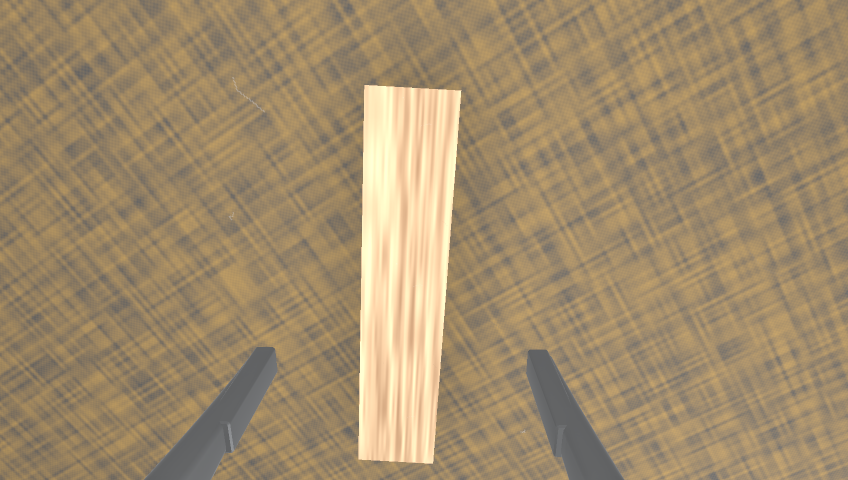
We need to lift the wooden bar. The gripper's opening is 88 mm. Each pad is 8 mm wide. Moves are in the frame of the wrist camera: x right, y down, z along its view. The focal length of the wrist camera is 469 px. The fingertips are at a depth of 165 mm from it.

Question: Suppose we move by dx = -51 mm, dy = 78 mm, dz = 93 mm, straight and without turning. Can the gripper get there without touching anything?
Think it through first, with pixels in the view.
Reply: Path of the gripper's tip: [401, 360] to [316, 459]
Height above the table: 63 mm to -2 mm
After 80 mm, a finger hits the wooden bar at [434, 432].
Answer: No.
